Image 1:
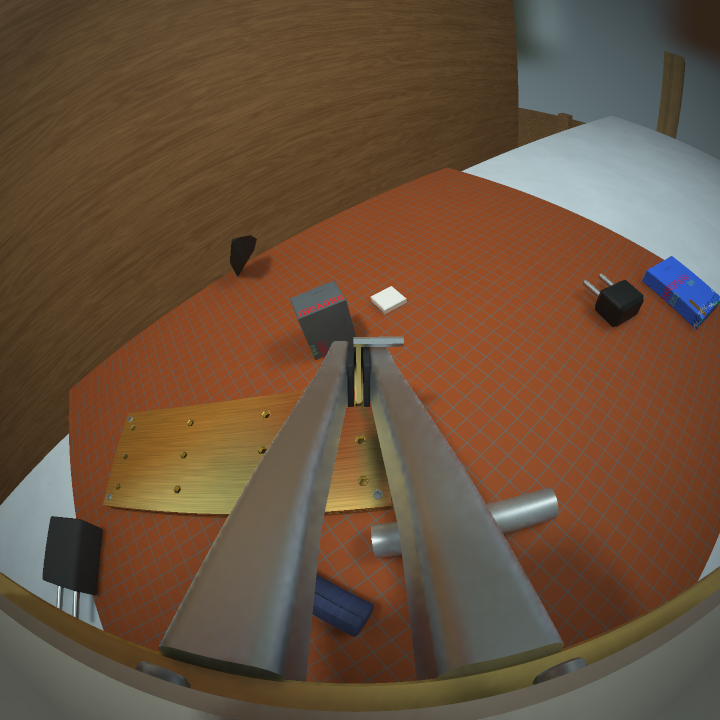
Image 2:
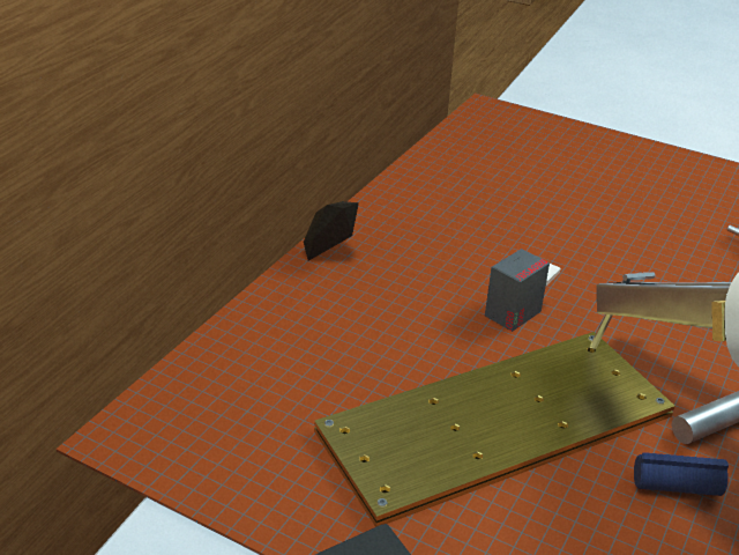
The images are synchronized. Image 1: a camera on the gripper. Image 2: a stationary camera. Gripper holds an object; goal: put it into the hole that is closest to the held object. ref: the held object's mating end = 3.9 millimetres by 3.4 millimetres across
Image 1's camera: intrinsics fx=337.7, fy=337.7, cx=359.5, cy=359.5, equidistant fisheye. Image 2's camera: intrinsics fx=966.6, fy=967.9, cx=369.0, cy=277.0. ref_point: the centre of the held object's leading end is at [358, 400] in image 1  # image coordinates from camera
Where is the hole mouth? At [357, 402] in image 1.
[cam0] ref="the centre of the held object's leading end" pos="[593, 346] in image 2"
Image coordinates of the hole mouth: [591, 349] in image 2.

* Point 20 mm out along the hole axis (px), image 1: [350, 379]
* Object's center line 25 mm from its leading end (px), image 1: [358, 374]
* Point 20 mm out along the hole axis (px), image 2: [597, 321]
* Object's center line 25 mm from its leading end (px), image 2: [610, 312]
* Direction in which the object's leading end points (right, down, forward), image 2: [-0.24, 0.78, 0.57]
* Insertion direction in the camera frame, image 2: [-0.04, 0.82, 0.57]
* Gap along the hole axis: 0.2 cm
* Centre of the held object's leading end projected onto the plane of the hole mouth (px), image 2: [592, 349]
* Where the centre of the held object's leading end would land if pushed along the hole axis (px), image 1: [359, 402]
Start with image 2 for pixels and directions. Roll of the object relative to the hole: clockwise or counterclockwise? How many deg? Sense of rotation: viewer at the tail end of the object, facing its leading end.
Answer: Can't tell exactly from this view: somewhere between 10° clockwise and 25° counterclockwise. I'd look again from closer, or from another side.
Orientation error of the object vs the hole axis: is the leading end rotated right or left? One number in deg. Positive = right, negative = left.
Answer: -11
